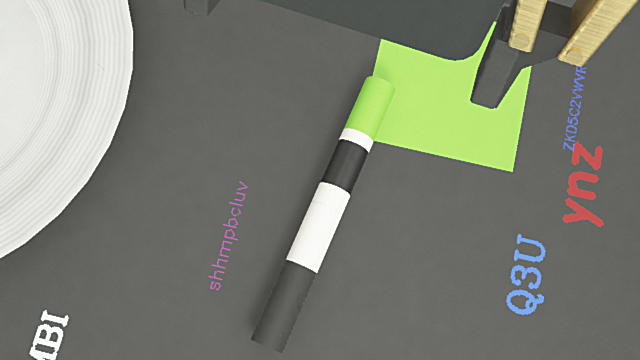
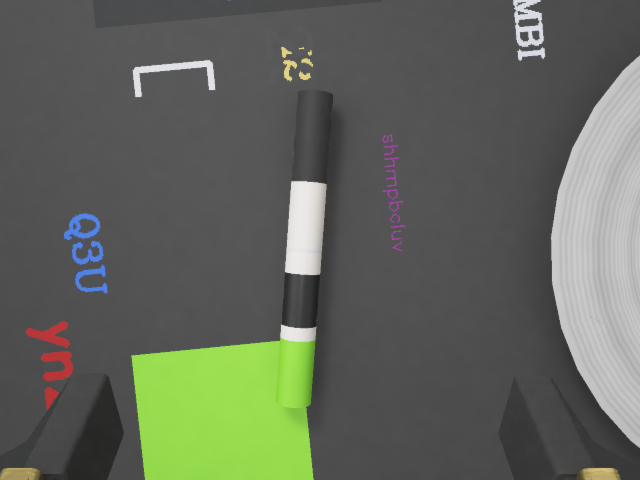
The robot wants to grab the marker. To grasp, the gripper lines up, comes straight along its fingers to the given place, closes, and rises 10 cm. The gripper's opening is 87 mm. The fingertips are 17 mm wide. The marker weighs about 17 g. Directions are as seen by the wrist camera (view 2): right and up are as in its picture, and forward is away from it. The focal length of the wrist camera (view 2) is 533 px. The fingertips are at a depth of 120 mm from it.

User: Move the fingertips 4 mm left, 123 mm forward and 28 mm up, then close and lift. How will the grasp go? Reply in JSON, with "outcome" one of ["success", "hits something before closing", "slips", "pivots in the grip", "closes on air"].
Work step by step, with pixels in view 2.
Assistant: Open fingertips: (212, 260) and (403, 261)
Their height above the table: 8 mm
Way in: clear.
The fingers overlap it by 15 mm from their tips.
Width at the pads: 15 mm
Once gripped, the pads press on it head-on.
Weight: about 17 g
Center of mass: (304, 248)
The pads can hold that.
Answer: {"outcome": "success"}
